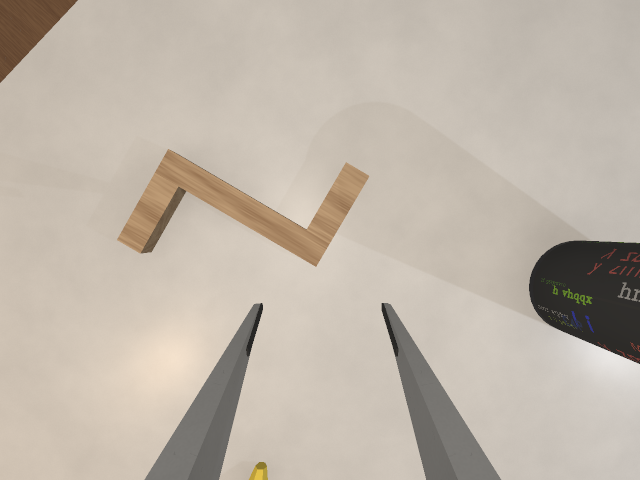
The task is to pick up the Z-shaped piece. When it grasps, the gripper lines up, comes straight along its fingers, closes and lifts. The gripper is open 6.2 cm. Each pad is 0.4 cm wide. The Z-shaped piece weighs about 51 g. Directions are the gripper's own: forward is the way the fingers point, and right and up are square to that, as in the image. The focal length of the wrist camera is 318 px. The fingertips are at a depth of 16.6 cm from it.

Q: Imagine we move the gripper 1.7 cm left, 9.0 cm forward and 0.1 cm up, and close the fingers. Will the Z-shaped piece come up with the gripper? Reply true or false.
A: false

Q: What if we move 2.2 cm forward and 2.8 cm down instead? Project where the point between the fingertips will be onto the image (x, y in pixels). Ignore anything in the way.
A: (322, 324)

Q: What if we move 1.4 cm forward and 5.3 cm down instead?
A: (322, 364)

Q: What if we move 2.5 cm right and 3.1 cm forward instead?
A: (363, 277)

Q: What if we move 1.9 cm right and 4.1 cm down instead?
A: (355, 367)
